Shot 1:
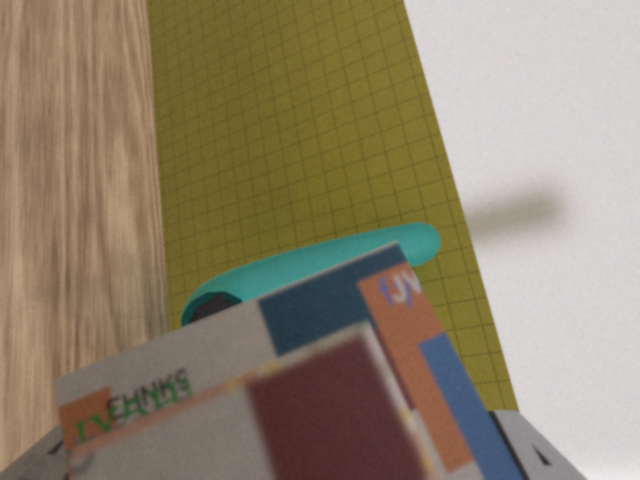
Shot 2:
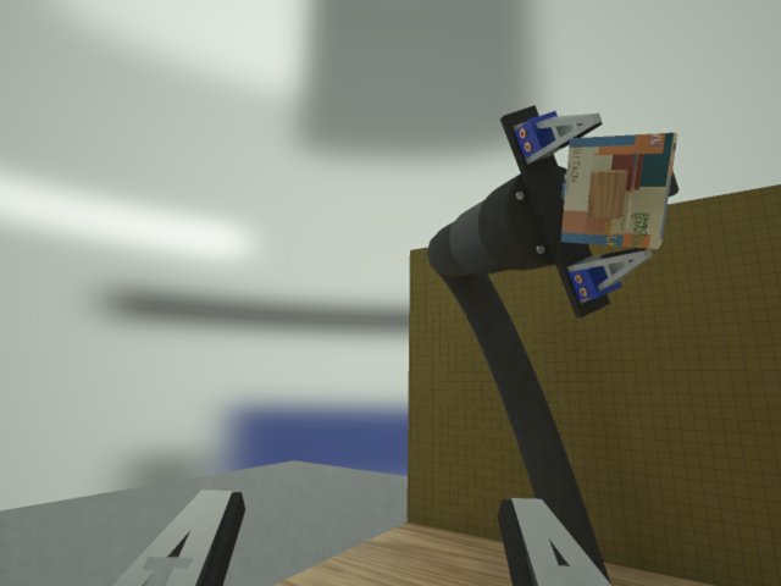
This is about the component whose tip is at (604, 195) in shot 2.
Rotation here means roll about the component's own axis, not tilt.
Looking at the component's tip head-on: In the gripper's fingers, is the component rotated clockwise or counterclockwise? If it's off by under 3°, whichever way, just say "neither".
clockwise
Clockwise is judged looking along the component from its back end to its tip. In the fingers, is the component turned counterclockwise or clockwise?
counterclockwise
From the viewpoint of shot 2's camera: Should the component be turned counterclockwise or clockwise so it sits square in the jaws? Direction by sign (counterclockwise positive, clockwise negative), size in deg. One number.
24
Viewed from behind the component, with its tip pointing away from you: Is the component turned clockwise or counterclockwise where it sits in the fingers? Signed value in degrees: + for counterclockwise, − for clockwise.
24
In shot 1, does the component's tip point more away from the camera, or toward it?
away
